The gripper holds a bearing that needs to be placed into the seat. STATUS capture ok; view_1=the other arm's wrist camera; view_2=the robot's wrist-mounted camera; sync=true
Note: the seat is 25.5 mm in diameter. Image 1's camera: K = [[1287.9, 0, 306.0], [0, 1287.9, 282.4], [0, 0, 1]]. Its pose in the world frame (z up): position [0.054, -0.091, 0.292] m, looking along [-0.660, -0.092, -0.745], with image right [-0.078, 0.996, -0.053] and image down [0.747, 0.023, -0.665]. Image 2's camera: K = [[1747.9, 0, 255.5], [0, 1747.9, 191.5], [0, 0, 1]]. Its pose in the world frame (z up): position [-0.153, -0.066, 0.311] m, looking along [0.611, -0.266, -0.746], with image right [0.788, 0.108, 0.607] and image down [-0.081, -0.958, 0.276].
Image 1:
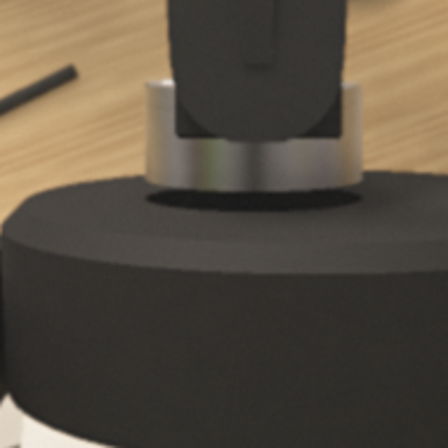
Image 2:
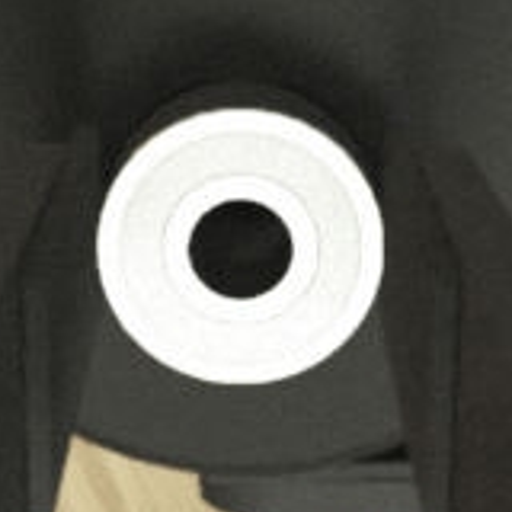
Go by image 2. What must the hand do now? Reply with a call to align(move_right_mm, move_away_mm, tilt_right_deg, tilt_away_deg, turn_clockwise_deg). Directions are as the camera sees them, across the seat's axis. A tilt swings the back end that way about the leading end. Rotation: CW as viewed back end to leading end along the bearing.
align(0.0, 0.0, 0, 0, 0)
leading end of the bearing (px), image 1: (254, 177)
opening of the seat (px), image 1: (254, 197)
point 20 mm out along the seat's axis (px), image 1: (253, 23)
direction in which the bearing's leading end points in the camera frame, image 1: [0.00, 0.98, 0.19]
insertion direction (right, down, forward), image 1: [0.00, 0.98, 0.19]
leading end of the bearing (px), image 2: (240, 214)
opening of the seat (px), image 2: (240, 207)
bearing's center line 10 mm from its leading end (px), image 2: (240, 246)
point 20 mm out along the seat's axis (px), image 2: (240, 273)
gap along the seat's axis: 0.0023 m
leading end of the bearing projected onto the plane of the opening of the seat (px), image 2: (240, 207)
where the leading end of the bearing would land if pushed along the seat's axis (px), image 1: (254, 197)
